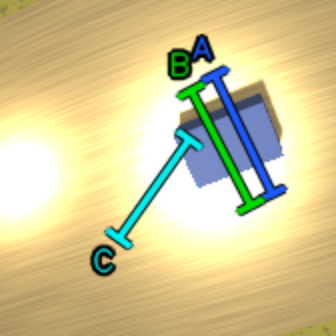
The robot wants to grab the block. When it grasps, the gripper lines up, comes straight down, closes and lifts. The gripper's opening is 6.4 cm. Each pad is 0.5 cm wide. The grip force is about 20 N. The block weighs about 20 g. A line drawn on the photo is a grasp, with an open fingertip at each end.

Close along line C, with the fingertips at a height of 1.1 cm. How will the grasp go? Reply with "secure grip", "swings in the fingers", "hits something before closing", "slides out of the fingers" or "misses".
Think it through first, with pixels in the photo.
Open fingertips: [118, 238] and [189, 139]
Way in: a finger hits the block at [184, 139].
Answer: hits something before closing
